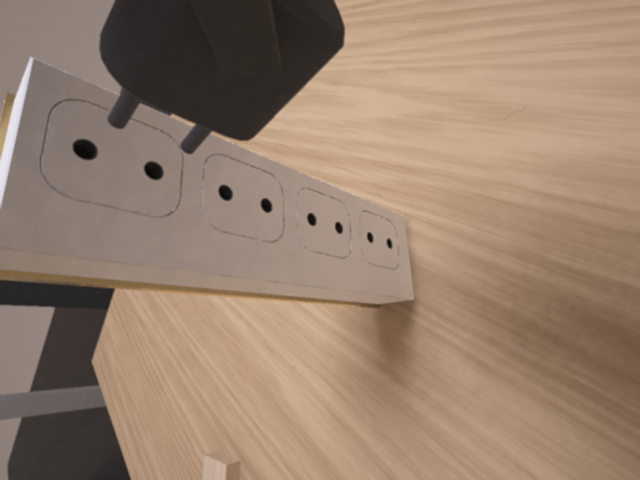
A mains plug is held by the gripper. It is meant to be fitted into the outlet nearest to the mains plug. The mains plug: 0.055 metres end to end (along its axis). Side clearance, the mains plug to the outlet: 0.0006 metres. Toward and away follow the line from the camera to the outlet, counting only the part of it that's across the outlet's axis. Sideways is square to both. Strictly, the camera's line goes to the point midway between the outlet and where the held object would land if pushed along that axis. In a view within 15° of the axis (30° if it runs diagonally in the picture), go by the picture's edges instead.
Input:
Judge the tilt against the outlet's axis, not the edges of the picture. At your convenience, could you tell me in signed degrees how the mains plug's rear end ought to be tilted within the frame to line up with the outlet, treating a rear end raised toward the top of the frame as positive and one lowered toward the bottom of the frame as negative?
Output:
-7°
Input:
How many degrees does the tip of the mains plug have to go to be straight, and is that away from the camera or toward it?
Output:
11°, away from the camera
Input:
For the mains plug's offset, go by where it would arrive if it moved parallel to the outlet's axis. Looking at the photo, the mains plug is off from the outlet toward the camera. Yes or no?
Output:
No
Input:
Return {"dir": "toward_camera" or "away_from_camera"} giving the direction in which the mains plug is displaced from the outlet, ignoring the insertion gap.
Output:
{"dir": "away_from_camera"}
